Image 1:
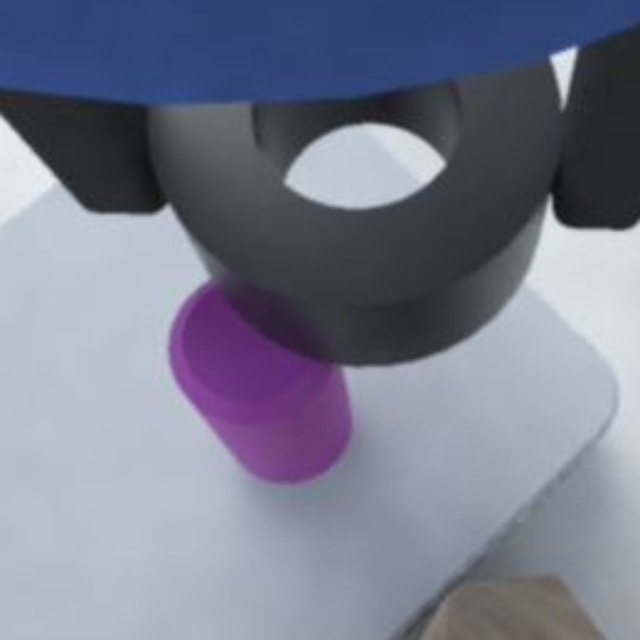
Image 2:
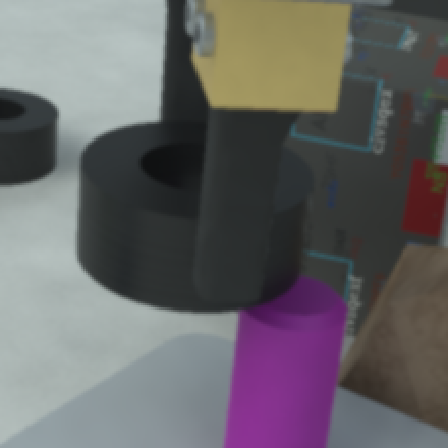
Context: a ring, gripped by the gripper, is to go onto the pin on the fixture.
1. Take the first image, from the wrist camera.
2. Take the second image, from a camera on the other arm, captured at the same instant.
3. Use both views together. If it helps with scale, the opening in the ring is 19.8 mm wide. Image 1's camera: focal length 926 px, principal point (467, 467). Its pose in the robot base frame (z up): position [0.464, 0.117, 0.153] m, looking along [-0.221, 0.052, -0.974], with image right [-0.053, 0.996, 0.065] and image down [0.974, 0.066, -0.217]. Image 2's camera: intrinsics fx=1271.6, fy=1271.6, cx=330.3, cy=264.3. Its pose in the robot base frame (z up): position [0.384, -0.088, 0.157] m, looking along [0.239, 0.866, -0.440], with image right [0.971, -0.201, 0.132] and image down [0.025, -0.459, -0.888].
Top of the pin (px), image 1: (249, 338)
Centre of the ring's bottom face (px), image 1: (369, 203)
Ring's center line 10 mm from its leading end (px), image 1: (362, 153)
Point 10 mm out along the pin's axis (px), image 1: (233, 302)
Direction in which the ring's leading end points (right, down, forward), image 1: [-0.03, 0.22, 0.97]
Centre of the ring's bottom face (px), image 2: (190, 256)
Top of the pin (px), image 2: (295, 294)
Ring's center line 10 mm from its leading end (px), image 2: (195, 204)
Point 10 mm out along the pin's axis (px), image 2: (303, 241)
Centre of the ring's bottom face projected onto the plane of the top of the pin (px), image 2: (190, 260)
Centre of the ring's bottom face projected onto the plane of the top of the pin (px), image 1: (369, 206)
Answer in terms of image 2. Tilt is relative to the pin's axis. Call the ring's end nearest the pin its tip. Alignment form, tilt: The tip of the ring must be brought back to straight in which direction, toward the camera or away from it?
The tip must be brought back 2° toward the camera.
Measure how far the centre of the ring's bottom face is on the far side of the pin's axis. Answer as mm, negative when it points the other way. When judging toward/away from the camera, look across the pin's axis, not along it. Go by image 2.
+8.3
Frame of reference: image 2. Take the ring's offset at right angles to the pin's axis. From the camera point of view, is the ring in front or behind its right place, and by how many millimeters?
Behind, 8.3 mm
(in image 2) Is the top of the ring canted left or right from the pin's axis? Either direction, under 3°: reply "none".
none
